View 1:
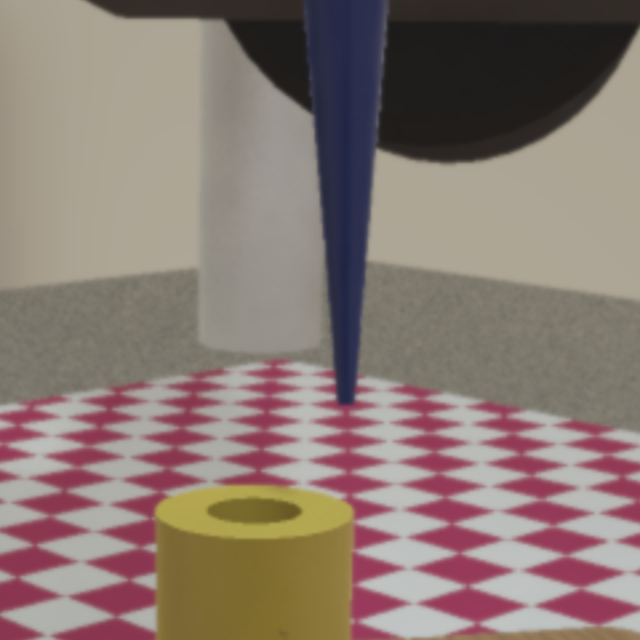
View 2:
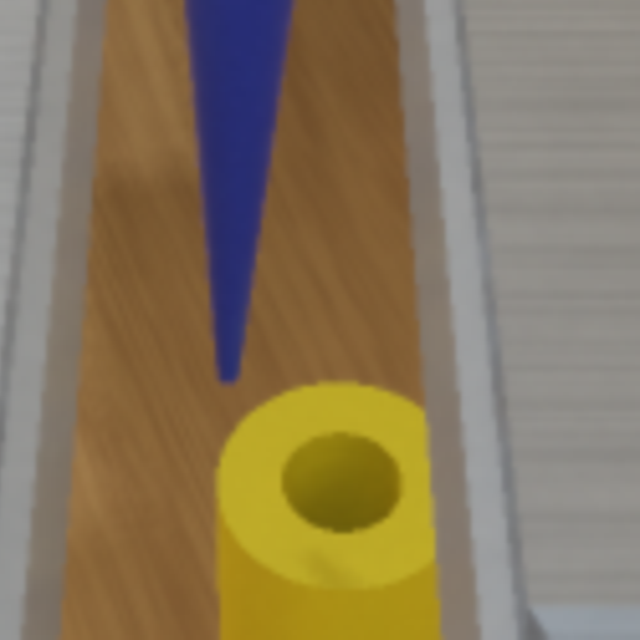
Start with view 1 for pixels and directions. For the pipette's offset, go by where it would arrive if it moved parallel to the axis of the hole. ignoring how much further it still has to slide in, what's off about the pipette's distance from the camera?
it's too close

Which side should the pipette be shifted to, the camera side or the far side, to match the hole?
The far side, 1.1 mm.

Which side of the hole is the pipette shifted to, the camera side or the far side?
The camera side, 1.1 mm.

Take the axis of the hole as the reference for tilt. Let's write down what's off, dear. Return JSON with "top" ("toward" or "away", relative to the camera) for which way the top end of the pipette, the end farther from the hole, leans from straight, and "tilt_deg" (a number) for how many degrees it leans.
{"top": "away", "tilt_deg": 1.8}

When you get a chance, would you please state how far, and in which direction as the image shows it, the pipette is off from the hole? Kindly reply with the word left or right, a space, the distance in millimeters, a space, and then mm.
right 7.0 mm
